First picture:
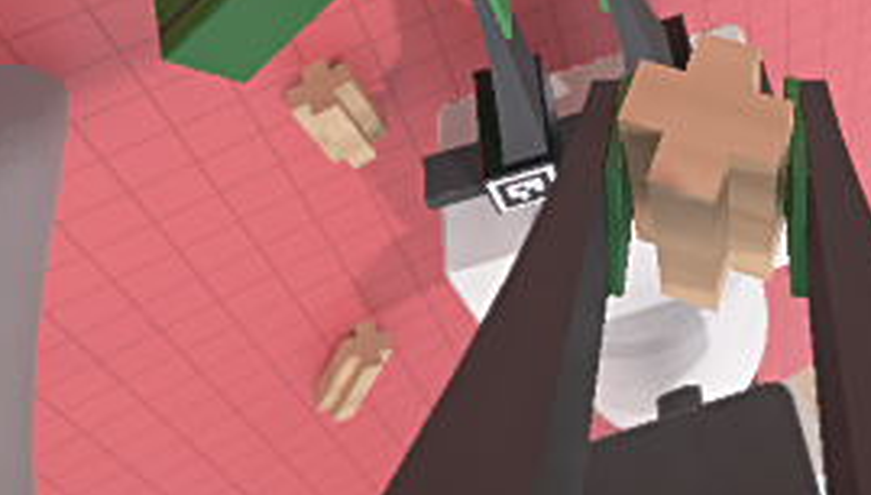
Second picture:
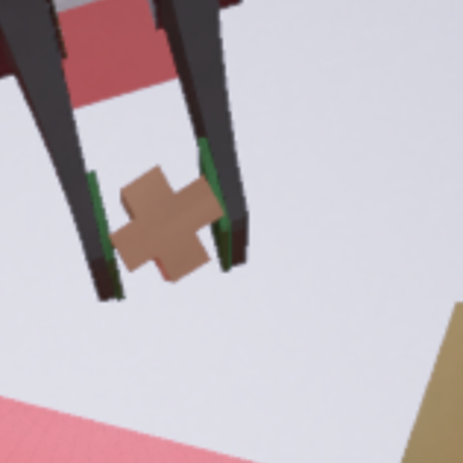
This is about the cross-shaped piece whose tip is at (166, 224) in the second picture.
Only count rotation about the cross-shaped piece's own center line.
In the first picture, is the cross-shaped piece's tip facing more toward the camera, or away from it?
away
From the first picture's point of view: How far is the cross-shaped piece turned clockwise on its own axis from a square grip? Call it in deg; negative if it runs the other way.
+17
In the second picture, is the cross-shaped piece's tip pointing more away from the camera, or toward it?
toward
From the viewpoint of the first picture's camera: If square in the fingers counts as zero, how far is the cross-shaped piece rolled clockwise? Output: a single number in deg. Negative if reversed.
+17
